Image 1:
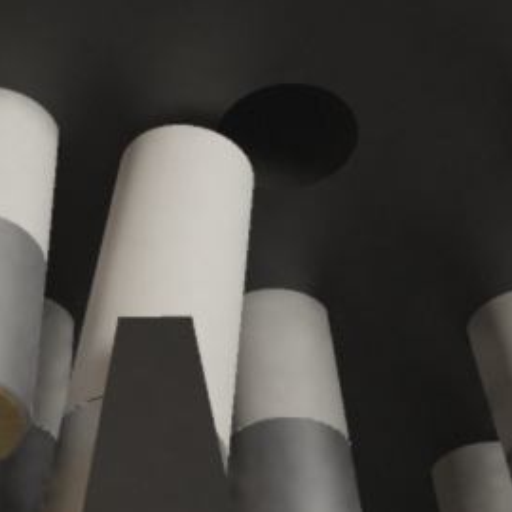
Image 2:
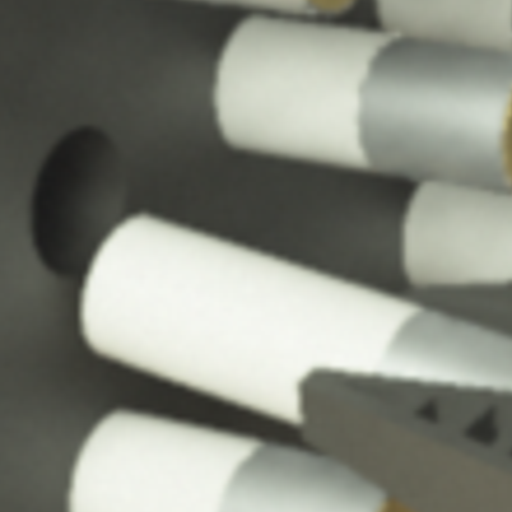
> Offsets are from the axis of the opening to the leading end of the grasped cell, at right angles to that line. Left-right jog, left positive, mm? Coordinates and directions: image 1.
-10.9 mm

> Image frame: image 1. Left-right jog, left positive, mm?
-10.9 mm

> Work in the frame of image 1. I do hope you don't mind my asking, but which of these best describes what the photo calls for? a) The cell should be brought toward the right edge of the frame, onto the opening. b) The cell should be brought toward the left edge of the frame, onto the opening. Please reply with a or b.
a

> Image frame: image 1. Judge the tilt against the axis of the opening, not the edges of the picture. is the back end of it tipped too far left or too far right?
left

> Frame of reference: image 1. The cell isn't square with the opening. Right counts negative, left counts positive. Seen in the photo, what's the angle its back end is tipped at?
9°

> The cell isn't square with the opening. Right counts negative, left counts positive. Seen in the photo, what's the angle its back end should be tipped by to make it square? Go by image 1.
-9°

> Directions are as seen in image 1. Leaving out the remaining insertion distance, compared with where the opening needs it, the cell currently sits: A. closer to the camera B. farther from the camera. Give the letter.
B

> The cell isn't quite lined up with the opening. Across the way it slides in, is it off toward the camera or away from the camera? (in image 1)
away
